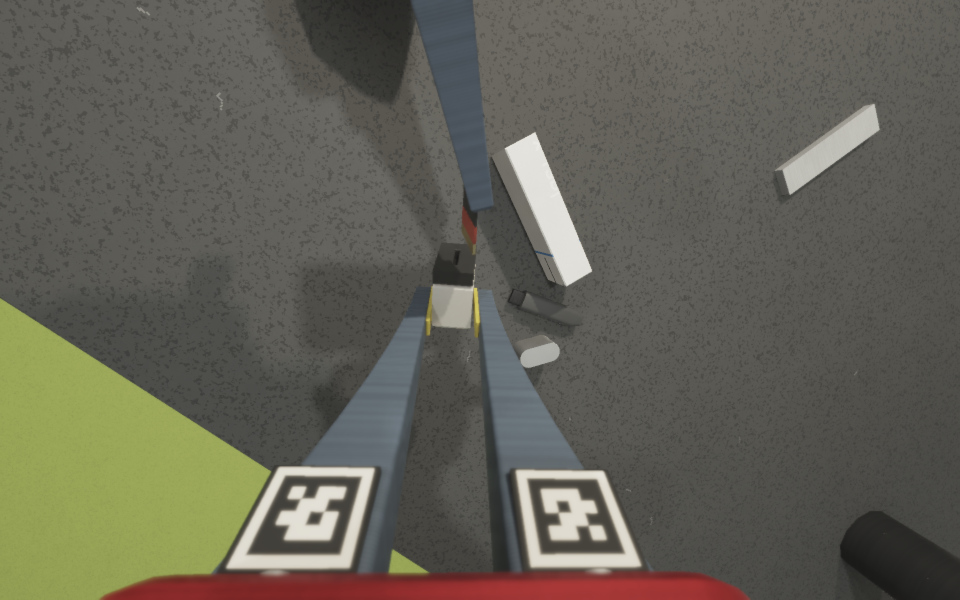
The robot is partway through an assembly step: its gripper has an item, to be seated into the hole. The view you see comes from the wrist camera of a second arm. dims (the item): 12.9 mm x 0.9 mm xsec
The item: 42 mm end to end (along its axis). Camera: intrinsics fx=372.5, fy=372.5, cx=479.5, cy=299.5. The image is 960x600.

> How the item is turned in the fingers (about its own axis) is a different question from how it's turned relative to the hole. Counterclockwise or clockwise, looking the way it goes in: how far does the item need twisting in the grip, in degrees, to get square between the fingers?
clockwise, 9 degrees
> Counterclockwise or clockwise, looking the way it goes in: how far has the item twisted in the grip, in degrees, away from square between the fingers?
counterclockwise, 9 degrees
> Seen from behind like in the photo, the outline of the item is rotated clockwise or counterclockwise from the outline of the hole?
counterclockwise
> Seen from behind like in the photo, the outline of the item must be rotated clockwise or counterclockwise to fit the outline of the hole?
clockwise
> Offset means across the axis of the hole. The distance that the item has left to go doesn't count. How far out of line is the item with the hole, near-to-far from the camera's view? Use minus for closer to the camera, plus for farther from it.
-12 mm
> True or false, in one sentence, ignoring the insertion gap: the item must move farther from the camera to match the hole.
True, it must move farther from the camera.
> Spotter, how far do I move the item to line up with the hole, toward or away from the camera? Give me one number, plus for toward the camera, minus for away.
-12 mm
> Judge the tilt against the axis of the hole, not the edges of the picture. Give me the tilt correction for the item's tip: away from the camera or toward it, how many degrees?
Toward the camera, 15°
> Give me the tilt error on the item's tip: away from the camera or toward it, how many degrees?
Away from the camera, 15°
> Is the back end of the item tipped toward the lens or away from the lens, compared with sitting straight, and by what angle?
Toward the lens, 15°
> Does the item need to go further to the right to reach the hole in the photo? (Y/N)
N
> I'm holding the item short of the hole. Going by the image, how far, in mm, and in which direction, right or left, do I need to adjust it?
4 mm, left
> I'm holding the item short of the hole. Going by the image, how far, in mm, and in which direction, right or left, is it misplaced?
4 mm, right
